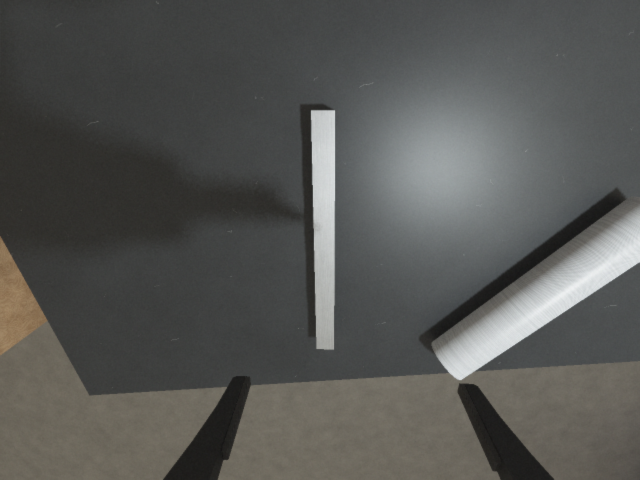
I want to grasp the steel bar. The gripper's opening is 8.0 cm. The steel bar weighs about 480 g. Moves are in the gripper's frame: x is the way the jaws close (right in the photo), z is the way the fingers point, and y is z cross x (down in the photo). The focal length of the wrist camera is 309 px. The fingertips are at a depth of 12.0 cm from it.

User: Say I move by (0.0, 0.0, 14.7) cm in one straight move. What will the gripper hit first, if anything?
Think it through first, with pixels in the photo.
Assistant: Path of the gripper's tip: (353, 383) to (342, 238)
Height above the table: 15.5 cm to 0.9 cm
Nothing is in the way.
Answer: Nothing

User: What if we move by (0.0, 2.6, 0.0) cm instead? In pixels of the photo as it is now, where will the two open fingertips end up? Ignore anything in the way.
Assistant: (255, 425) and (446, 433)

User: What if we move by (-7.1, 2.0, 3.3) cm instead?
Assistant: (135, 354) and (287, 359)
